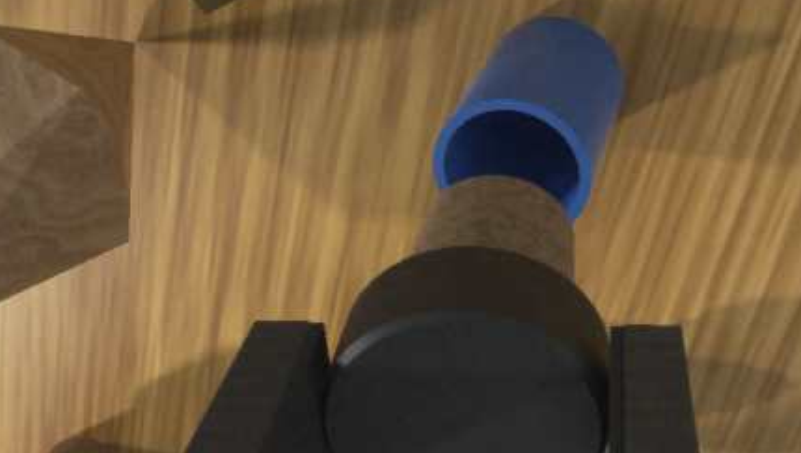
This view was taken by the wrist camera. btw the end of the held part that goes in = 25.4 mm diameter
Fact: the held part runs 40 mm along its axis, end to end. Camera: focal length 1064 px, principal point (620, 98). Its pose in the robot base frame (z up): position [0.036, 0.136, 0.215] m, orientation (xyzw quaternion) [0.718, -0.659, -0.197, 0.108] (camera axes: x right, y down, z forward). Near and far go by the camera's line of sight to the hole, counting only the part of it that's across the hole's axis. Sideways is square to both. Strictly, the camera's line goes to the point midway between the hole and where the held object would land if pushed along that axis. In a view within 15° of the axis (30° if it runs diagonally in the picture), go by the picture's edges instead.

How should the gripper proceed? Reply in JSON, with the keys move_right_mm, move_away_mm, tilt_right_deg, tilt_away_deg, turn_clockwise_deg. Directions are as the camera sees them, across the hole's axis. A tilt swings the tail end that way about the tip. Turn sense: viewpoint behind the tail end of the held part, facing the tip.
{"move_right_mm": -2.8, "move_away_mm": 9.3, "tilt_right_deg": -8, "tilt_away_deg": 1, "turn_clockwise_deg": 0}
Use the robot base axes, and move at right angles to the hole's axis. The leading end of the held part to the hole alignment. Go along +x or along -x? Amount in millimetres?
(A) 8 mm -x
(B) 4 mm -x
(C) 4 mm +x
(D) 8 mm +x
A
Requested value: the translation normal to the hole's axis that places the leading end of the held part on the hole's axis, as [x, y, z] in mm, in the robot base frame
[-7.7, 6.0, 0.0]
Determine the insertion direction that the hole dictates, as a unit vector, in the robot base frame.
[0.00, 0.00, -1.00]
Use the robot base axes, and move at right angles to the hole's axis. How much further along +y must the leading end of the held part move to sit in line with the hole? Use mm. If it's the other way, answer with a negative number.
6
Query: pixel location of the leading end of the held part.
(497, 241)
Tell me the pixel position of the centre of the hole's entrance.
(511, 172)
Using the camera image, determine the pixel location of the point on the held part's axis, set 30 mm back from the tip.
(473, 375)
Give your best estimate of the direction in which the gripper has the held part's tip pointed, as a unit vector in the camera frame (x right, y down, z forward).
[0.00, -0.46, 0.89]
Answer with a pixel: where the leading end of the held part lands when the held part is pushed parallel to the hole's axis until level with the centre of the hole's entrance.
(543, 140)
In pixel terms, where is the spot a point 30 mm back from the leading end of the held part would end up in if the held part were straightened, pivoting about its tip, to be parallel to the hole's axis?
(441, 365)
